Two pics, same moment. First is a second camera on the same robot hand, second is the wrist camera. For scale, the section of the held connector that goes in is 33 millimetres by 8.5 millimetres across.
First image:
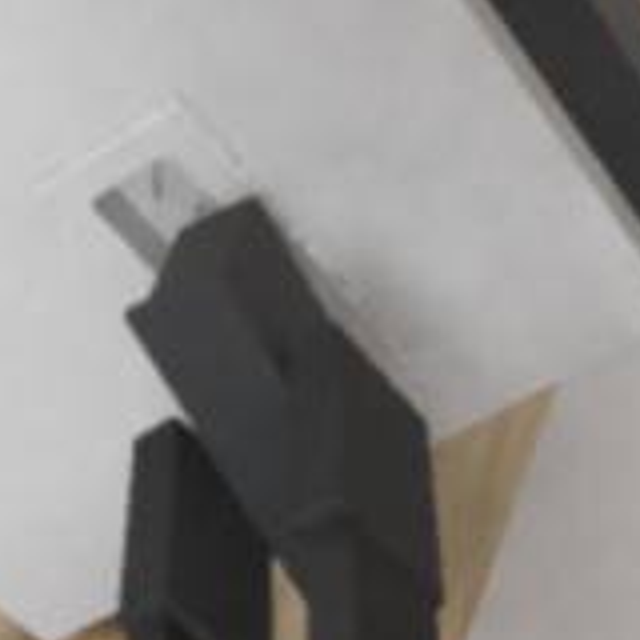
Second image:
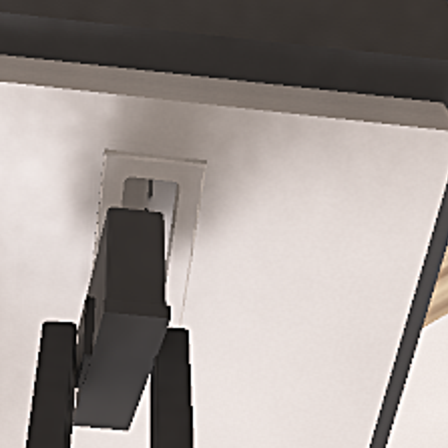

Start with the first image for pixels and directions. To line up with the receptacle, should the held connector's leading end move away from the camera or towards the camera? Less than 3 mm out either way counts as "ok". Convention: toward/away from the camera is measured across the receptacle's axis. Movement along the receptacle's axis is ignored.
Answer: ok
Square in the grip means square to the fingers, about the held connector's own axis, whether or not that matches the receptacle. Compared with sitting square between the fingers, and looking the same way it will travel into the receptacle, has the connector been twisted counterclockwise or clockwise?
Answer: clockwise
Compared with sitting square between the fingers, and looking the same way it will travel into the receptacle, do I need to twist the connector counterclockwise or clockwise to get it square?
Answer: counterclockwise
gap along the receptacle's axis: 8 mm
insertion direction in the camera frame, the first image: [-0.09, -0.70, 0.70]
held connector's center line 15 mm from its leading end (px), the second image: (117, 356)
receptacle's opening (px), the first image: (236, 292)
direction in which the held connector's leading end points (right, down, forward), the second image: [0.03, -0.69, 0.72]
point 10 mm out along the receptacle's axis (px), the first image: (245, 365)
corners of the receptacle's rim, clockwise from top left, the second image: (124, 176), (181, 182), (157, 342), (106, 336)
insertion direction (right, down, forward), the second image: [0.07, -0.41, 0.91]
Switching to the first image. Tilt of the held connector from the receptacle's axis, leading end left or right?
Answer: right
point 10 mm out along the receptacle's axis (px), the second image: (140, 301)
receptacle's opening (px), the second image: (141, 263)
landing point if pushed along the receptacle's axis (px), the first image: (296, 301)
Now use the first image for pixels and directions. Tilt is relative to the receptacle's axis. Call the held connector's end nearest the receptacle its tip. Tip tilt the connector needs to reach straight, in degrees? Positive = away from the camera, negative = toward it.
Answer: -15.3°
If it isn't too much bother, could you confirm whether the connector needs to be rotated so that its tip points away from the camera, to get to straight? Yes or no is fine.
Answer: No
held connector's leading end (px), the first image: (305, 361)
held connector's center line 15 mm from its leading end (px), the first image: (281, 446)
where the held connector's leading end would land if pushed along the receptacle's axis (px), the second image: (121, 239)
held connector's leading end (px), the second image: (119, 270)
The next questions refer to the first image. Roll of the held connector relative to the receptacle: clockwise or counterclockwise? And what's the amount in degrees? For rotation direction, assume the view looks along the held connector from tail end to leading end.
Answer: clockwise, 4.1 deg
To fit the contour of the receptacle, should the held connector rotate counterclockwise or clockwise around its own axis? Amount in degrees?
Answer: counterclockwise, 4.1 deg
